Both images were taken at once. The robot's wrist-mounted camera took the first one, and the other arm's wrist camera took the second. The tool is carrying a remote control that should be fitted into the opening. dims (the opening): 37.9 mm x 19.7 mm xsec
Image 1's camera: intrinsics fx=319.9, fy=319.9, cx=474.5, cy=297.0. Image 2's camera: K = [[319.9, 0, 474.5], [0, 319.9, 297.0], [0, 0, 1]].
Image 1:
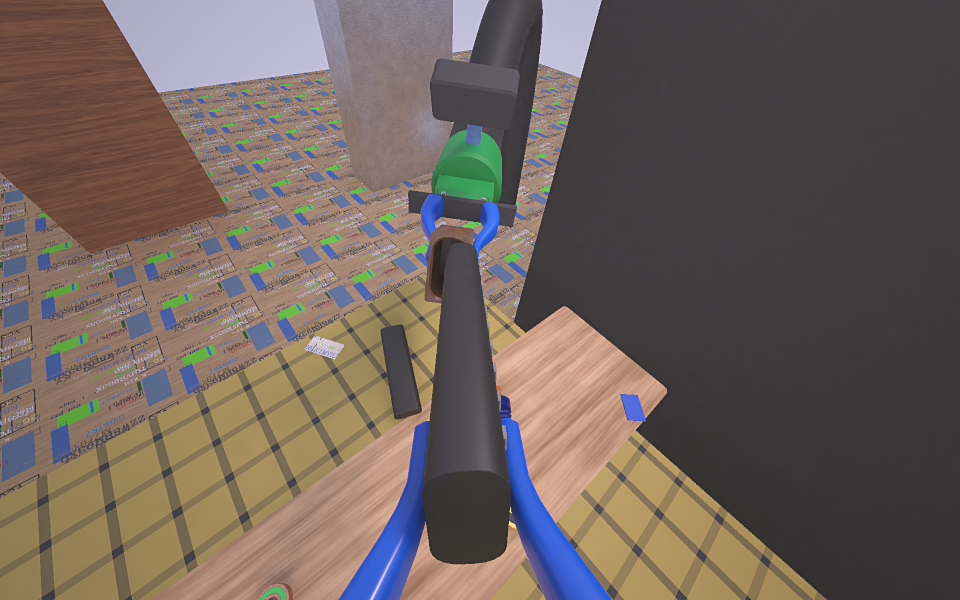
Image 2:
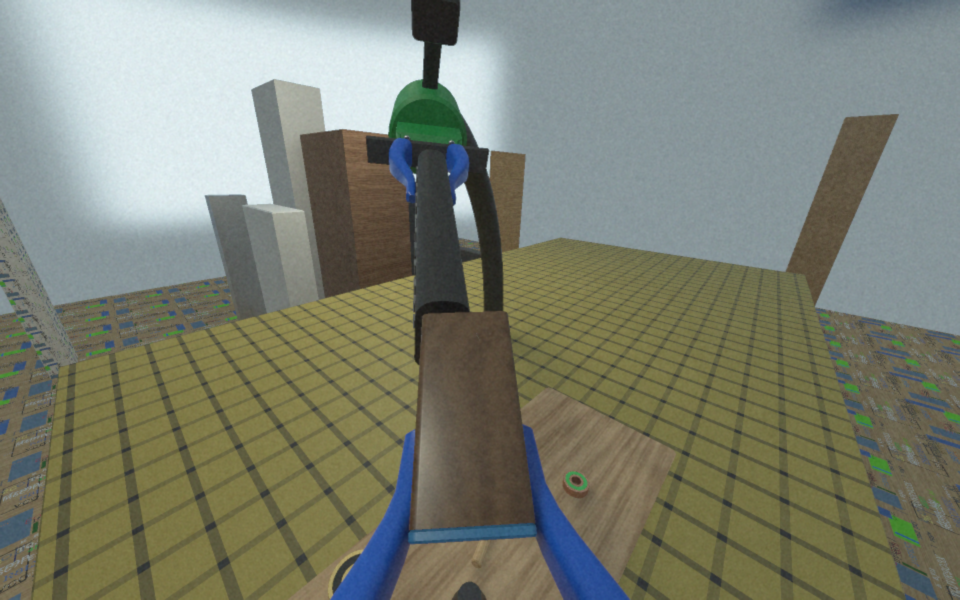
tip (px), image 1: [462, 271]
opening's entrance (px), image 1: [447, 270]
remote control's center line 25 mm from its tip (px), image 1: [462, 290]
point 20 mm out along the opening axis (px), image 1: [444, 278]
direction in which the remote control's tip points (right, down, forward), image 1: [-0.04, -0.47, 0.88]
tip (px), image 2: [440, 338]
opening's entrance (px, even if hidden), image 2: [466, 348]
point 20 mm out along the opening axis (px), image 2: [464, 302]
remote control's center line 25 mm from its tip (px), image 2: [438, 291]
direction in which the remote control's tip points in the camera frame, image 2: [0.12, 0.68, -0.73]
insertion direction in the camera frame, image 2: [0.05, 0.79, -0.61]
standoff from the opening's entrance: 3 mm
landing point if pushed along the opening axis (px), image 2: [440, 347]
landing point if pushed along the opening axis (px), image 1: [462, 270]
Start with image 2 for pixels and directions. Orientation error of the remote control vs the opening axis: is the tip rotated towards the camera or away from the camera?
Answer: towards
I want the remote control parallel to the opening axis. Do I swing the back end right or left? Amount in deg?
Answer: 3.9° right
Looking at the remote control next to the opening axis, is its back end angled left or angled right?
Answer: left
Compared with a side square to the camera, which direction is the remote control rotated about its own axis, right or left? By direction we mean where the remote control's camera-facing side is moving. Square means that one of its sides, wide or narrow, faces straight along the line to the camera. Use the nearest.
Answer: right
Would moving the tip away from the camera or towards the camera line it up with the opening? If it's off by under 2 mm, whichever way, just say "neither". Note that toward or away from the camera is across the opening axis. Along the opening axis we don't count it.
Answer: neither
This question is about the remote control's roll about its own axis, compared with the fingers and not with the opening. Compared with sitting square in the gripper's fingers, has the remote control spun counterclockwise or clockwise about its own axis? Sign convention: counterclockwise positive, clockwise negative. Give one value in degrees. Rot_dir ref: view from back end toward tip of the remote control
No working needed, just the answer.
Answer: 0.0
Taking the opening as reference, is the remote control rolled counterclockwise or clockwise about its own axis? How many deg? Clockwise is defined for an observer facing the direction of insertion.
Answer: 8.6° counterclockwise
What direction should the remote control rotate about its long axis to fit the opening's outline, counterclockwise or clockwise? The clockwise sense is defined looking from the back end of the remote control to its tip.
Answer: clockwise
